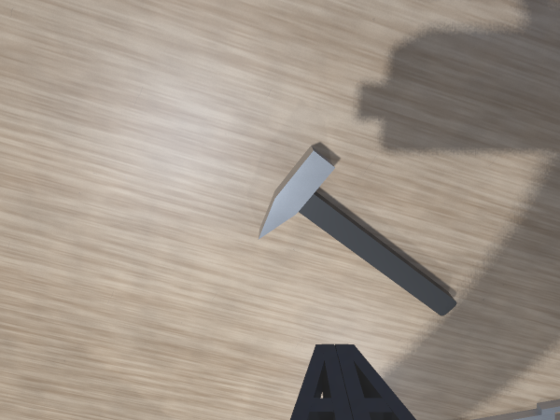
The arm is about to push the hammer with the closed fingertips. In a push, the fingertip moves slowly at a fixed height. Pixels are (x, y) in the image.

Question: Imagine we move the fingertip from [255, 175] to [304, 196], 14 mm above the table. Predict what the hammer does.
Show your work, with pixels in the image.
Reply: In the image, it goes mostly right.
The center of mass is at [306, 197].
The push's line passes through the center of mass.
Pushing right, through the center of mass, slides it with almost no turn.
Answer: It slides along with almost no turn.
